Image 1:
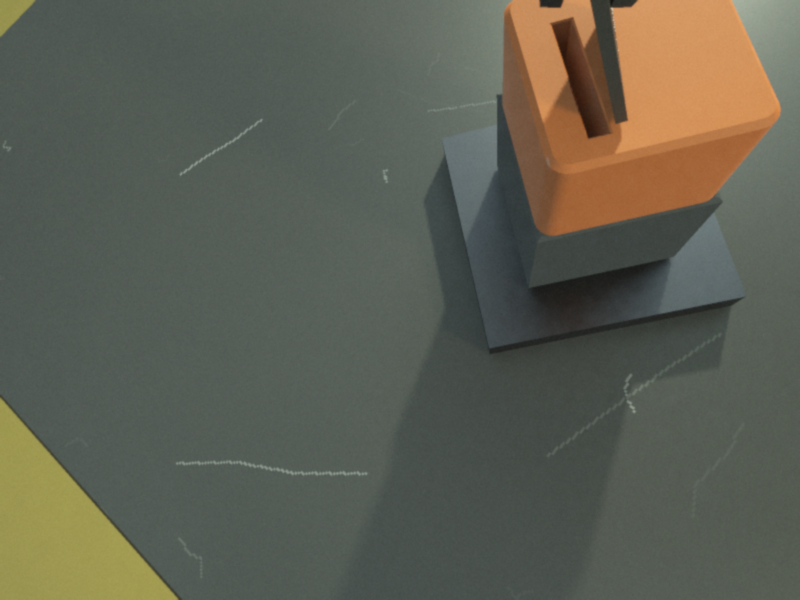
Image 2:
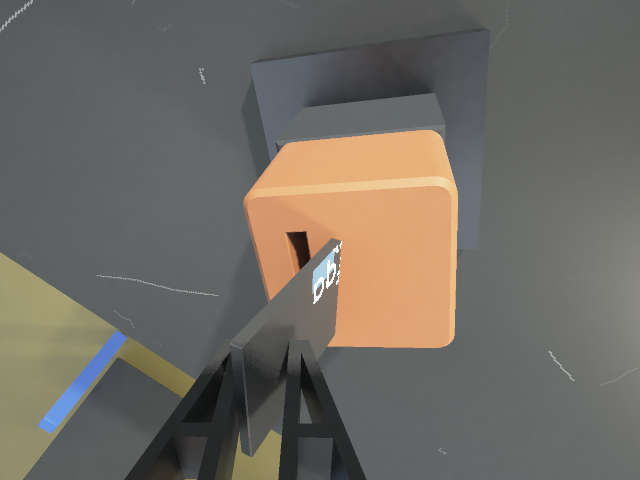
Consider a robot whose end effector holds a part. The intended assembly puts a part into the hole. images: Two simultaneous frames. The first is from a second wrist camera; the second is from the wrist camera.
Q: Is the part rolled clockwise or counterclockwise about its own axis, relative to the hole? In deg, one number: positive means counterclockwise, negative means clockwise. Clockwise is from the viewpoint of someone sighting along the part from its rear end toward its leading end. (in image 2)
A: -10
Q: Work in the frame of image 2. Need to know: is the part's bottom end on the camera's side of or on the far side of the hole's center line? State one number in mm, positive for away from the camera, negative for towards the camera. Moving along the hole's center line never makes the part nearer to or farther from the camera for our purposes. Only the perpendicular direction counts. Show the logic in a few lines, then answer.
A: Image 2: leading end at (333, 289), hole at (306, 286)
Image 1: leading end at (614, 66), hole at (579, 75)
Let g be the gap along the axis, d the offset away from image 2's camera, and s the offset to the right in image 2
s ≈ 5.7 mm
In image 2 it looks -1.2 mm out along the axis: 0.63 g + 0.77 d - 0.04 s = -1.2
In image 1 it looks 2.1 mm out along the axis: 0.62 g - 0.78 d + 0.07 s = 2.1
Solving: g = 0.6 mm, d = -1.7 mm
Answer: -1.7
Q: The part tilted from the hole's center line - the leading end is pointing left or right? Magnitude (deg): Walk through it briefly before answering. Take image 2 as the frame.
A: Leading end at (333, 289)
30 mm back along its center line: (249, 396)
If it were straight, that would be at (305, 415)
The difference has a component of 59.8 px left
At about 6.8 px/mm, that's 59.8 / 6.8 = 8.8 mm
Its rear end leans asin(8.8 / 30) = 17° that way, so its leading end points right
Answer: right, 17°
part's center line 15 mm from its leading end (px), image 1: (603, 6)
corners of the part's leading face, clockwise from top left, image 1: (601, 16), (612, 12), (628, 121), (615, 124)
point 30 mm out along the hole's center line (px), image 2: (266, 408)
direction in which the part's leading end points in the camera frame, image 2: [0.45, -0.44, 0.78]
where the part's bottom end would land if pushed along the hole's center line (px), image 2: (334, 287)
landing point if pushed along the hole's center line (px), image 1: (613, 69)
